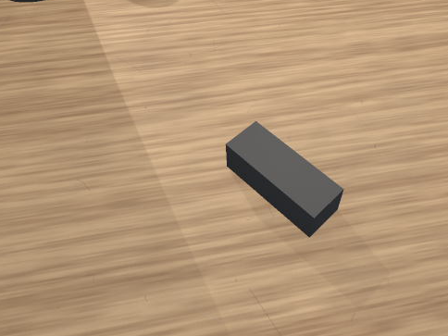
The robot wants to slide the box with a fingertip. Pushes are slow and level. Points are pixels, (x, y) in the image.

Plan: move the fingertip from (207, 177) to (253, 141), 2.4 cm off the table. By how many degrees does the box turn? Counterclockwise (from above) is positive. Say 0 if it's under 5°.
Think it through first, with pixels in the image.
In the image, it goes mostly right.
The center of mass is at (281, 177). Projected to the push's height, it's at (282, 169).
The push's line passes above the center of mass.
Pushing right, above the center of mass, turns it clockwise.
Answer: -28
